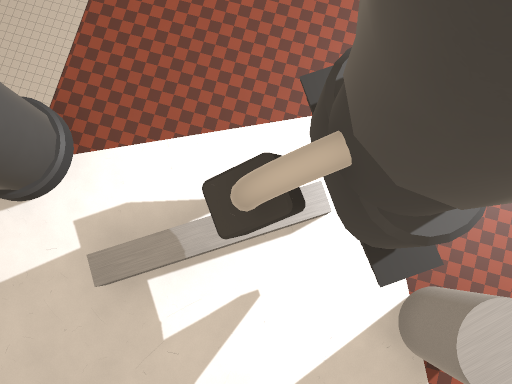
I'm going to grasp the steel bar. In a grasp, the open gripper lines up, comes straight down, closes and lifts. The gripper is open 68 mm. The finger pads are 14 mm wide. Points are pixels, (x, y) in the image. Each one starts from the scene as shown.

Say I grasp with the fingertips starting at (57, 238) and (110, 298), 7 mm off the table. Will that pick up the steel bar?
No.

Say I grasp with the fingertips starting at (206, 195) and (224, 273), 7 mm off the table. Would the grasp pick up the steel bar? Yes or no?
Yes

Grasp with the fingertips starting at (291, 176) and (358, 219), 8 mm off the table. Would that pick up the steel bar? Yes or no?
No

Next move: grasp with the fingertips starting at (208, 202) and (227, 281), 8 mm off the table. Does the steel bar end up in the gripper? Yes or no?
Yes
